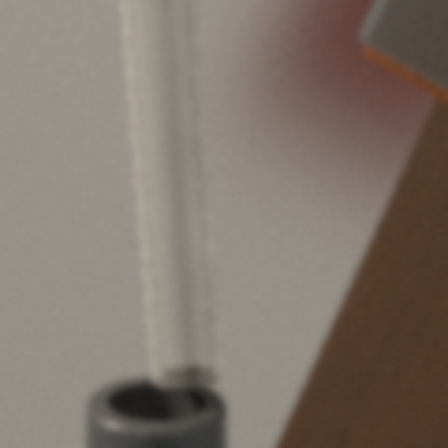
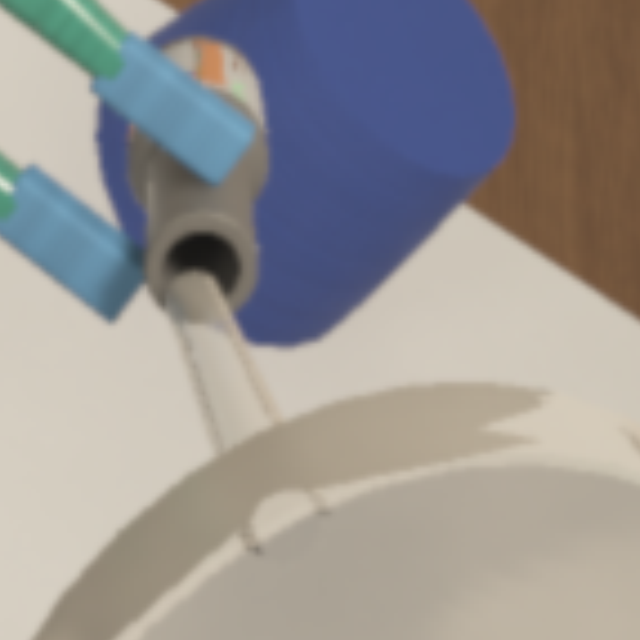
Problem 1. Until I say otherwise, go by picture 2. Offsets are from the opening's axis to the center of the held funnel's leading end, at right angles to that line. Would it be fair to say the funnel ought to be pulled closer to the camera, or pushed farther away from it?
pulled
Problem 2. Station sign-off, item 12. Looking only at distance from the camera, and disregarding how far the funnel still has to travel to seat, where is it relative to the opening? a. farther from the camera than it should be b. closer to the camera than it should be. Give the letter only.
a
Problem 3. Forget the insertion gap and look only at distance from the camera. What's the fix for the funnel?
Move it toward the camera.
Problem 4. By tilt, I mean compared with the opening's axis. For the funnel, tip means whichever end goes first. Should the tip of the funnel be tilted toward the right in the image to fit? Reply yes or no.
yes
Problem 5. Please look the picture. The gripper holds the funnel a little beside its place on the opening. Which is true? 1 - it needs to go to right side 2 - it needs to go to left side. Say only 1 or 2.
1
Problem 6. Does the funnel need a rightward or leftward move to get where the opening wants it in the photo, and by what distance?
Rightward, 1 mm
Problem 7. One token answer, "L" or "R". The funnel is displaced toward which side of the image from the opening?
L
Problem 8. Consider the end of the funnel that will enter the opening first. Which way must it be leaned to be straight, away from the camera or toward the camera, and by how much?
Away from the camera, 2°
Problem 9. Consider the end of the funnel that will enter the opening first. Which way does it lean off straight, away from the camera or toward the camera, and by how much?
Toward the camera, 2°
